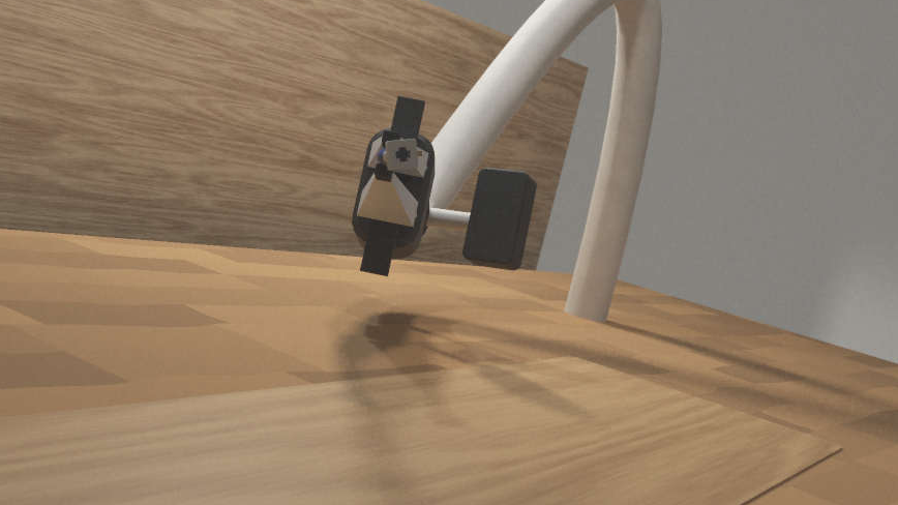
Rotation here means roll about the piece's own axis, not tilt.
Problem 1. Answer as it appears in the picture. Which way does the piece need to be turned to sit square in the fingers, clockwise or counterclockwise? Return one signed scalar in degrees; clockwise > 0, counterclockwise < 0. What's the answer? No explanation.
18
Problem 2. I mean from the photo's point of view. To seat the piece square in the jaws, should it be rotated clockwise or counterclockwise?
Clockwise
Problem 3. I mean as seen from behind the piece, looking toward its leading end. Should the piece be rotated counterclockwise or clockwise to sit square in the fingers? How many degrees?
Counterclockwise, 18°
